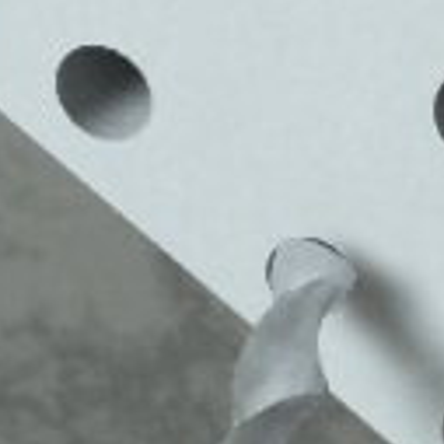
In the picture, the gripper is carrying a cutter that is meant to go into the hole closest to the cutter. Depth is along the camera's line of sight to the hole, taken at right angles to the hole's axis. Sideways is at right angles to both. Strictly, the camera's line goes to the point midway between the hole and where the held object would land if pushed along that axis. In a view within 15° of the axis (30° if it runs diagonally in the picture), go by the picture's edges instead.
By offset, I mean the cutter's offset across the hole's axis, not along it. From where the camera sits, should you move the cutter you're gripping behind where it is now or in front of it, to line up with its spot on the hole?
Behind
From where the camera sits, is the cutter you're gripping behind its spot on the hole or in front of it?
In front
